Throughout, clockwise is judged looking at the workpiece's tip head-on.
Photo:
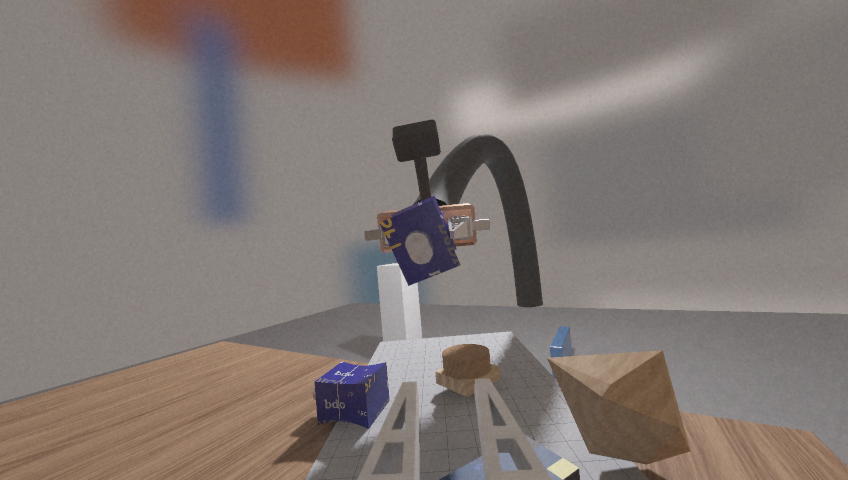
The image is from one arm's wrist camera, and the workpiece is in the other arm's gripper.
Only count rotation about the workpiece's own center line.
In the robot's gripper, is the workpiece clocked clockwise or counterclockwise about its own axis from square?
counterclockwise
